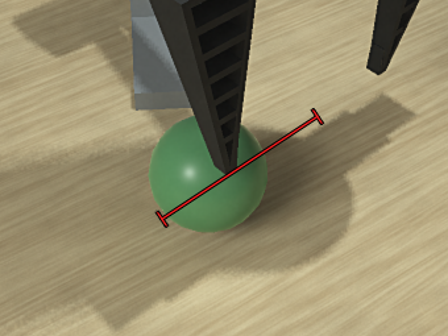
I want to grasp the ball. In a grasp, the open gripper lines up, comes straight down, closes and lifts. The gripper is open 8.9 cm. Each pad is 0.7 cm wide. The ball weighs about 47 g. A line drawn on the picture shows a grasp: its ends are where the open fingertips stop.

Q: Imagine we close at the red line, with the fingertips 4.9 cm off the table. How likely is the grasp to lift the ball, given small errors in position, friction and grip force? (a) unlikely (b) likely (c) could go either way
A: a
